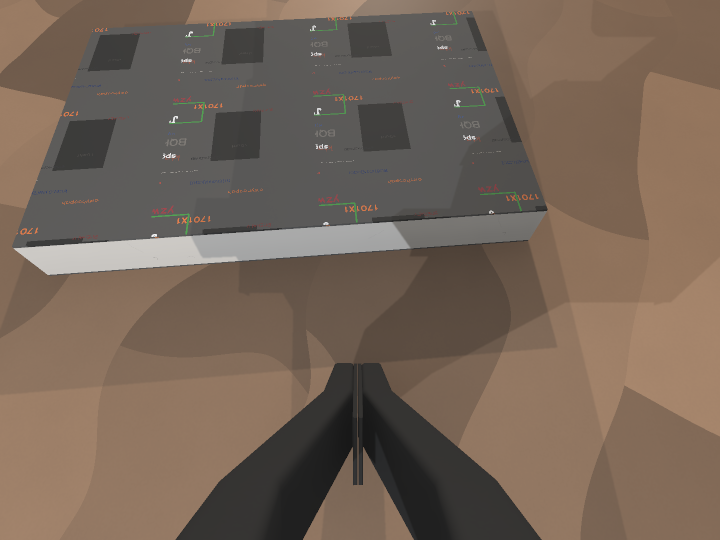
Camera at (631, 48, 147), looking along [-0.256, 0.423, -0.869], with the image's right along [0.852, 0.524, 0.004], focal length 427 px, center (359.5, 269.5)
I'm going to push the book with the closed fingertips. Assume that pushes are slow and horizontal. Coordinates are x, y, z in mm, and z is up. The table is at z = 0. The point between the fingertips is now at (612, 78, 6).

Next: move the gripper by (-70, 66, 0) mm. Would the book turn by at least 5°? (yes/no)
no

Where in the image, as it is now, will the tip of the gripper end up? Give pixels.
(300, 174)

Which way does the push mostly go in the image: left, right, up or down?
up

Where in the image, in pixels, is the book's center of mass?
(290, 124)

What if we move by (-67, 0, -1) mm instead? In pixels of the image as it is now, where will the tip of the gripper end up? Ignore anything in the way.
(203, 293)

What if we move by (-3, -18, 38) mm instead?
(305, 404)

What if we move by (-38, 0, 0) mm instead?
(266, 332)
